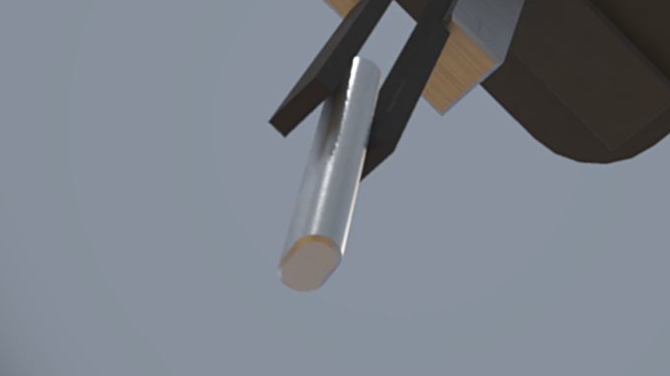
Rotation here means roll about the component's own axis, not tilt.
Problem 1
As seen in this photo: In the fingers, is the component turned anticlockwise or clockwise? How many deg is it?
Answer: 9.4 deg anticlockwise
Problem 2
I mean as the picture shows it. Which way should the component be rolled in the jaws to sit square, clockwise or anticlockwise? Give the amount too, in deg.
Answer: 9.4 deg clockwise
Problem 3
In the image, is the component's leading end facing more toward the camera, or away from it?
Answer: toward
